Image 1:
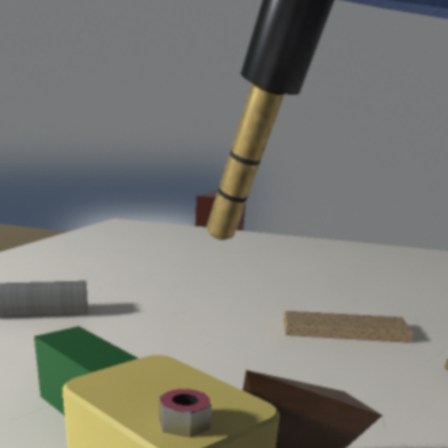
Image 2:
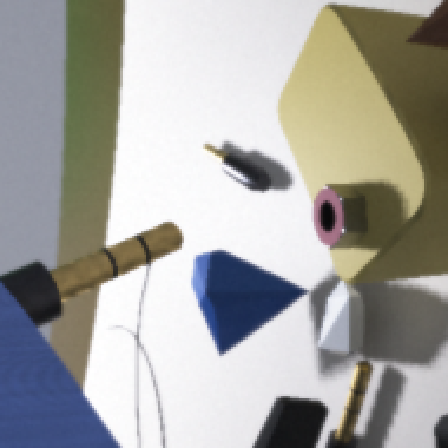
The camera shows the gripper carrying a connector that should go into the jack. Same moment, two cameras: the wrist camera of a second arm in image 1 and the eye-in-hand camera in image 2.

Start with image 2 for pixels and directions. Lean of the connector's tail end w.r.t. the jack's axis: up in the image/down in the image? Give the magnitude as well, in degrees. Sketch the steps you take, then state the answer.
Tip at (177, 233)
30 mm back along its center line: (47, 290)
If it were straight, that would be at (31, 242)
The difference has a component of 47.6 px down in the image
At about 5.35 px/mm, that's 47.6 / 5.35 = 8.9 mm
Its tail end leans asin(8.9 / 30) = 17° that way, so its tip points up in the image
=> 17 deg down
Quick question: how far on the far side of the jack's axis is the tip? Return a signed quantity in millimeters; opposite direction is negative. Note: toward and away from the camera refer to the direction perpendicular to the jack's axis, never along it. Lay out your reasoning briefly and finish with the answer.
Image 2: tip at (177, 233), jack at (327, 216)
Image 1: tip at (219, 235), jack at (185, 399)
Let g be the gap along the axis, d the offset away from image 2's camera, and s the offset downward in image 2
s ≈ 1.9 mm
In image 2 it looks 30.7 mm out along the axis: 0.82 g + 0.57 d = 30.7
In image 1 it looks 6.0 mm across the axis (right is positive): -0.98 d + 0.21 s = 6.0
Solving: g = 41.4 mm, d = -5.7 mm
=> -5.7
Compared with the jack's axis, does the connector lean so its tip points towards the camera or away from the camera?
Away
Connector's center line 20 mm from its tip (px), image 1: (251, 140)
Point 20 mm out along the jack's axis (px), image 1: (188, 326)
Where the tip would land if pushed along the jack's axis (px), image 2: (341, 225)
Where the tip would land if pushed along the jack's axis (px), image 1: (208, 401)
